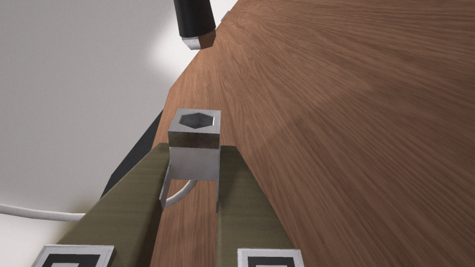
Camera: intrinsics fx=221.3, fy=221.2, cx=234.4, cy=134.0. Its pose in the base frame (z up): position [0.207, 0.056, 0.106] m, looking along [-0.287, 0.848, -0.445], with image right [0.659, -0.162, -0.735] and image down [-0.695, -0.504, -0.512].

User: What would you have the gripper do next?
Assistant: Tilt the held part's back end 12.5° right, pivoting on its leading end. Roll it 2.0° clockwise, as seen from its back end. Shift the held part 2 mm left and 4 mm toward the camera. Then guide it straight in.
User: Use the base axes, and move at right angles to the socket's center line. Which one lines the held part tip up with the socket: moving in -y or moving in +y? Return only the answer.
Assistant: -y
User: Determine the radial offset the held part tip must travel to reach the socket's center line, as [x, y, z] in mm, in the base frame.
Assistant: [-1.2, -4.4, 1.6]
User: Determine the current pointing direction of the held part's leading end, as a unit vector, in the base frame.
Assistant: [-0.64, 0.01, -0.76]
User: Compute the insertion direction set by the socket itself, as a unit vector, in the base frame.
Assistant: [-0.79, 0.00, -0.61]
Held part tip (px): (201, 47)
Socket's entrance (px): (197, 119)
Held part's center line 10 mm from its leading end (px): (195, 16)
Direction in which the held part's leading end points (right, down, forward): [0.14, 0.84, 0.53]
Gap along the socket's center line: 28 mm
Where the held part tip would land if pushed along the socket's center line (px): (201, 115)
